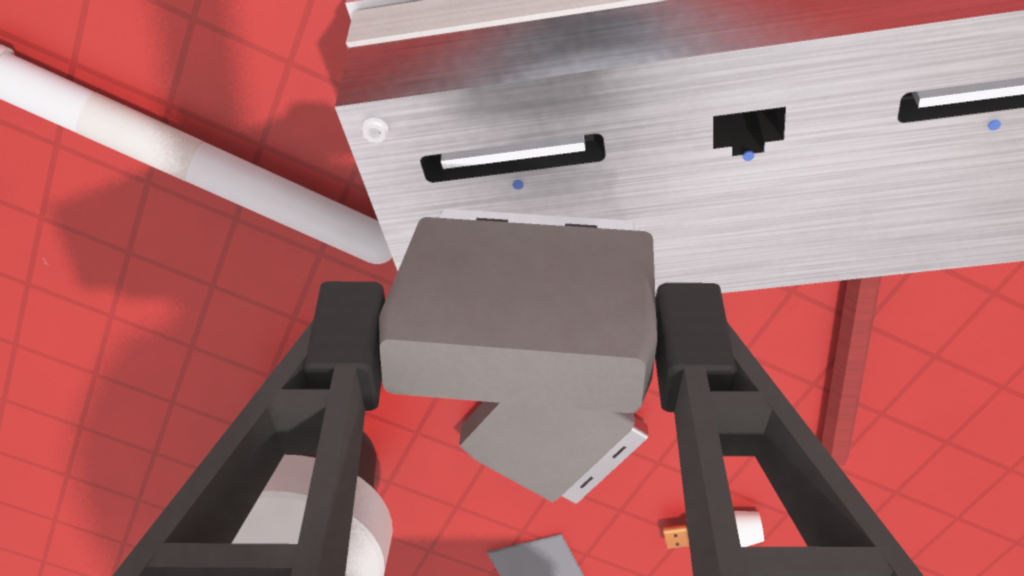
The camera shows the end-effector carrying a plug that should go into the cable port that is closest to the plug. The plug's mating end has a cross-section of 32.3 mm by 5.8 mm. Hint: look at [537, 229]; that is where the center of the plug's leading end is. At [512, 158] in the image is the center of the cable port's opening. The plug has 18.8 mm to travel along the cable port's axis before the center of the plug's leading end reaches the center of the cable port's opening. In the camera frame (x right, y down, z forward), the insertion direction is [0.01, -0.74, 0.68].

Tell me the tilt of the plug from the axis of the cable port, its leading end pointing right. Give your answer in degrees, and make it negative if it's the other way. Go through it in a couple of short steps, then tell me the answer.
Leading end at [537, 229]
30 mm back along its center line: [518, 336]
If it were straight, that would be at [539, 376]
The difference has a component of 21.7 px left
At about 7.21 px/mm, that's 21.7 / 7.21 = 3.0 mm
Its rear end leans asin(3.0 / 30) = 6° that way, so its leading end points right
=> +6
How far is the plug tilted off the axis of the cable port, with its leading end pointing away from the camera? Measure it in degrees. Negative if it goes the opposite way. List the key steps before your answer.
If it were straight, the plug would be seen about 44° from end-on
It's seen about 29° from end-on
Its rear end leans 44 - 29 = 15° towards the camera, so its leading end points away from the camera
=> +15
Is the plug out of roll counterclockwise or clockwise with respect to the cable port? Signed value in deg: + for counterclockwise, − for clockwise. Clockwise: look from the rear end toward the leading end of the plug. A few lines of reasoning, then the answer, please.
Across its leading end, its midline runs from [440, 223] to [636, 236]
Matched to the cable port, that would run from [442, 237] to [636, 221]
So it's rolled about 10° clockwise
=> -10
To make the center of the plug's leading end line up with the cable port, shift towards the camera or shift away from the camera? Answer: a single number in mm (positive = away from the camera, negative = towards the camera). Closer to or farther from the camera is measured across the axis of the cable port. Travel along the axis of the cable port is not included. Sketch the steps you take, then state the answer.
Leading end at [537, 229], cable port at [512, 158]
Gap along the axis ≈ 18.8 mm
Pushed straight in, it lands at [536, 156]
Its miss has a component of 2.3 px towards the camera
Scale that way ≈ 4.4 px/mm
Offset = 2.3 / 4.4 = 0.5 mm
=> +0.5
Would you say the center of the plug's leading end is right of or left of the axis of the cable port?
Right
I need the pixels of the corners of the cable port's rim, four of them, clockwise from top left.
[418, 156], [603, 132], [606, 160], [426, 183]
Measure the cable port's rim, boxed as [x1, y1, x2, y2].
[418, 132, 606, 183]
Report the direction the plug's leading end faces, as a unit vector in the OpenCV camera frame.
[0.11, -0.54, 0.84]
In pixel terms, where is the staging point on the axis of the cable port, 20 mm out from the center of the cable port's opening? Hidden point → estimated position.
[511, 236]
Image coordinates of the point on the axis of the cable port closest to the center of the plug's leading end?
[511, 231]
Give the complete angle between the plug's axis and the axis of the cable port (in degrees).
16
